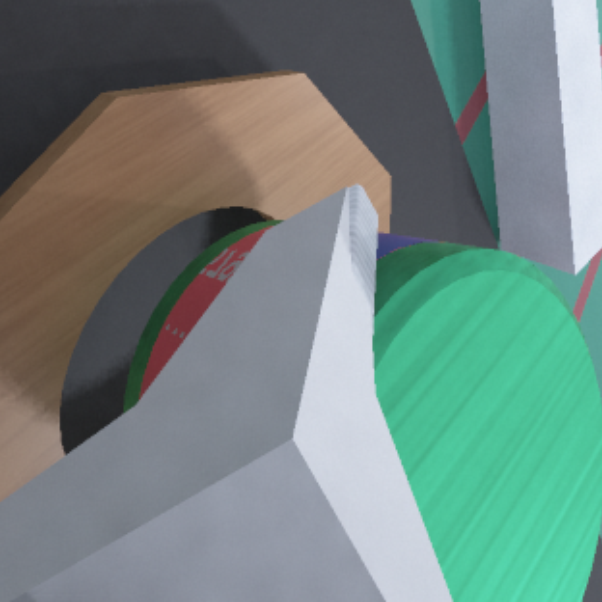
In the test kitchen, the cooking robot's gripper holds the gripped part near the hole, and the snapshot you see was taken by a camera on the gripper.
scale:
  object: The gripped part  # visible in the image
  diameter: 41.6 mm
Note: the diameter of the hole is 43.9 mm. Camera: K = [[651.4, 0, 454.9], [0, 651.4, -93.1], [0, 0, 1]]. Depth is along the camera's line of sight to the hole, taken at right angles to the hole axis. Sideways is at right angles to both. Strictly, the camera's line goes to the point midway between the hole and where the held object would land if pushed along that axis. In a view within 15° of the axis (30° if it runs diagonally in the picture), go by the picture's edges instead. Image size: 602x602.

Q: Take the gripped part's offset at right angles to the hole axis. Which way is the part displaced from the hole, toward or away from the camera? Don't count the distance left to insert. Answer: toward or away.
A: away
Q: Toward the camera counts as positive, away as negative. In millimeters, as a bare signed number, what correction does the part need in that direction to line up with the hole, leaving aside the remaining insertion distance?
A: 1.8
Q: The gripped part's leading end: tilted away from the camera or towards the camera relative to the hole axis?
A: away
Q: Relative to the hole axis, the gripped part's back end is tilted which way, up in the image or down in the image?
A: up
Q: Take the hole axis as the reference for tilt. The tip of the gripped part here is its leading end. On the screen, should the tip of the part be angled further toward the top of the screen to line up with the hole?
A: Yes
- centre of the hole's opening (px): (200, 343)
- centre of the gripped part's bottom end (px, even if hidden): (258, 360)
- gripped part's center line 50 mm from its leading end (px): (456, 461)
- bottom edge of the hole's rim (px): (101, 498)
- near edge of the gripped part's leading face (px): (168, 300)
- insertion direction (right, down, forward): [-0.78, 0.05, 0.63]
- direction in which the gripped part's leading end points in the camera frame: [-0.64, 0.28, 0.71]
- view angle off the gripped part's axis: 29 deg
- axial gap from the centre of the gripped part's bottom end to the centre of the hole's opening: 12.4 mm
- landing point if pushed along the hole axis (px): (216, 332)
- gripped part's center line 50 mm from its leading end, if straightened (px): (513, 528)
